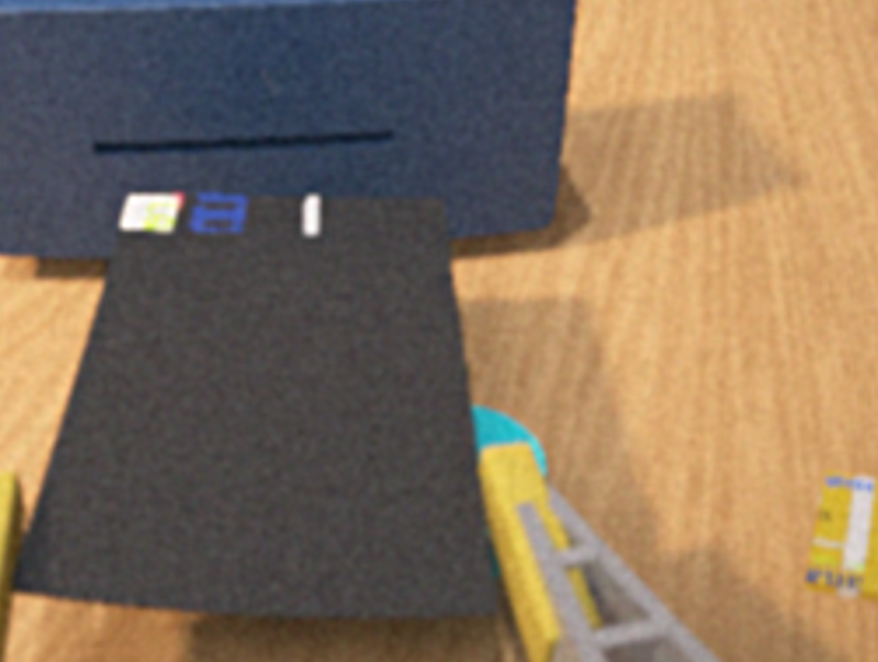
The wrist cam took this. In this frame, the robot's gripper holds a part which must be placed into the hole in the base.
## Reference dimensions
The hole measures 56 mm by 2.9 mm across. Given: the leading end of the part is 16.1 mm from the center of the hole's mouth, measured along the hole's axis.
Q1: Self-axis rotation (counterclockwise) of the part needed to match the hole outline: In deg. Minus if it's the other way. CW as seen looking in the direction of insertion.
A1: 0.0
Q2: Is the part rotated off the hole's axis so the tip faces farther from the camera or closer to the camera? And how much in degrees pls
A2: 0.2 deg closer
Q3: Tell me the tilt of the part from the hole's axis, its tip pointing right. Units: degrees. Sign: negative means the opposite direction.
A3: 7.4
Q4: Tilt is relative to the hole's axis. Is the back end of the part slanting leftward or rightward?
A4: It slants leftward.
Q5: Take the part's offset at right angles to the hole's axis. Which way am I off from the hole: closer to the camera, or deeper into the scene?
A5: Deeper into the scene.
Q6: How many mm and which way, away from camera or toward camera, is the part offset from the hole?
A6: 2.5 mm away from the camera.
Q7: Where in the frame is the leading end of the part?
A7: [286, 198]
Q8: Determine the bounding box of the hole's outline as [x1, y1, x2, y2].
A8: [91, 130, 393, 156]
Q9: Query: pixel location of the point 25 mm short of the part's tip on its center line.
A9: [278, 287]
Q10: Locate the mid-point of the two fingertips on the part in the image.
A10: [252, 489]
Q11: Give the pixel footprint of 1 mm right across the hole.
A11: 5.4
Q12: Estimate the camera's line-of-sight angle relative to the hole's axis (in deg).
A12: 30.2
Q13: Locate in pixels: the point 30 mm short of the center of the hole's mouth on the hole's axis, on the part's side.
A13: [252, 236]
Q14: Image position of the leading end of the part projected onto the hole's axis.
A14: [247, 191]
